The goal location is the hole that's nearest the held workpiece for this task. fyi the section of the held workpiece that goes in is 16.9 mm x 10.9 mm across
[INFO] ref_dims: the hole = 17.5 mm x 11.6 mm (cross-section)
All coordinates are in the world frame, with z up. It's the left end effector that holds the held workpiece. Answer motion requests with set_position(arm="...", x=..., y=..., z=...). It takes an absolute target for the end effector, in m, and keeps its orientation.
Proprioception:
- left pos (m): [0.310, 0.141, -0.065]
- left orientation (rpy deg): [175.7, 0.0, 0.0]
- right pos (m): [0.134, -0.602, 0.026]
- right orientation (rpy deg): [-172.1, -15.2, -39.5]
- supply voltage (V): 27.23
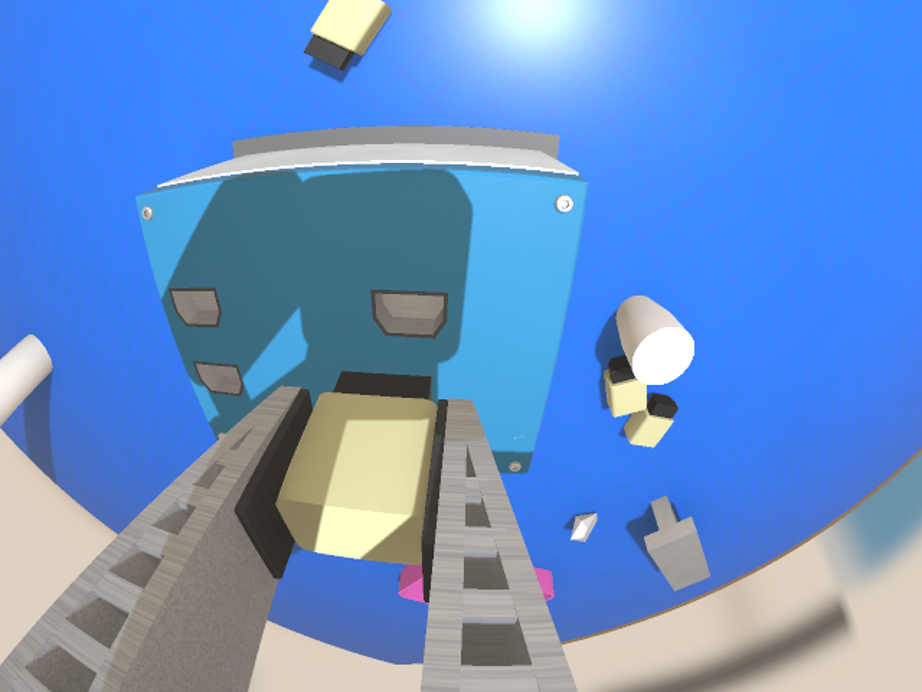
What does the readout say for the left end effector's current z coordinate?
-0.065
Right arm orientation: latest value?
[-172.1, -15.2, -39.5]
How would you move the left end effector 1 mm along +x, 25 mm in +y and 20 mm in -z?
set_position(arm="left", x=0.311, y=0.166, z=-0.085)
